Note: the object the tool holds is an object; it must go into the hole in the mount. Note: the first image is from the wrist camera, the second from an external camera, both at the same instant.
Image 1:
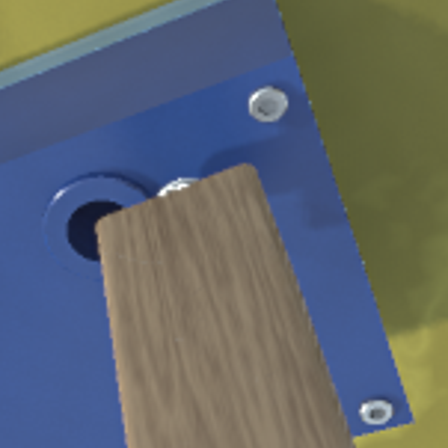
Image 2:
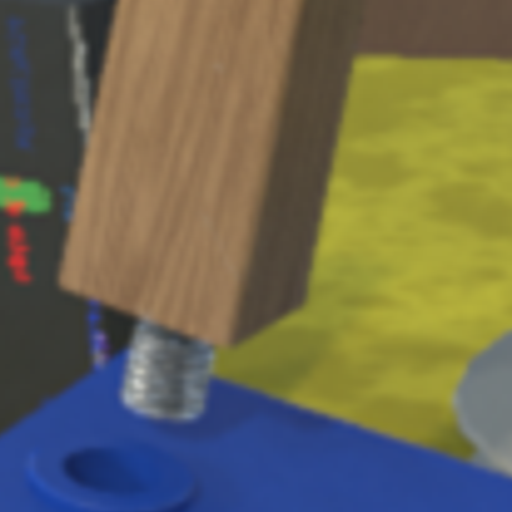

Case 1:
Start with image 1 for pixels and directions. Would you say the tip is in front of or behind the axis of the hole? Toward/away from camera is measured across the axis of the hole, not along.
in front

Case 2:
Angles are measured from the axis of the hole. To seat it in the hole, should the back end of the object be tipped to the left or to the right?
left

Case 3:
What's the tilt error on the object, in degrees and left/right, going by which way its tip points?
5° left

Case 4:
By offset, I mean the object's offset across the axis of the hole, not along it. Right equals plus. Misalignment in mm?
13 mm

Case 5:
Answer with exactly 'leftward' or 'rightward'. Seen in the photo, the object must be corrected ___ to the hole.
leftward
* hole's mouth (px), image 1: [102, 231]
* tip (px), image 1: [186, 205]
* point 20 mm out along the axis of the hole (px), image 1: [97, 302]
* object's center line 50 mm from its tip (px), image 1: [241, 427]
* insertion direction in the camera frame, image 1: [0.10, -0.54, 0.84]
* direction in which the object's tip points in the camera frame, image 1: [0.02, -0.54, 0.84]
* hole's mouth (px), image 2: [111, 470]
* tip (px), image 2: [161, 404]
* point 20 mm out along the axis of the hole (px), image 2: [130, 315]
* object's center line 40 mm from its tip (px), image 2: [226, 89]
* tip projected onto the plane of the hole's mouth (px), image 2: [158, 425]
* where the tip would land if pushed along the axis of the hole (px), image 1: [185, 196]

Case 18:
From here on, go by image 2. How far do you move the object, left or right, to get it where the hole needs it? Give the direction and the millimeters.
5 mm left

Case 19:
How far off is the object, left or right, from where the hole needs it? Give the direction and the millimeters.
5 mm right
